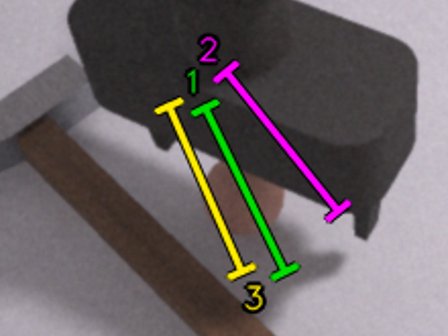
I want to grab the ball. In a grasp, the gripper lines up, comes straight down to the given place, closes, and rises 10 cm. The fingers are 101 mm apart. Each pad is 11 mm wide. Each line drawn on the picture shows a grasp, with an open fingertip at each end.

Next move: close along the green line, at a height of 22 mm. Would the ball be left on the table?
No.
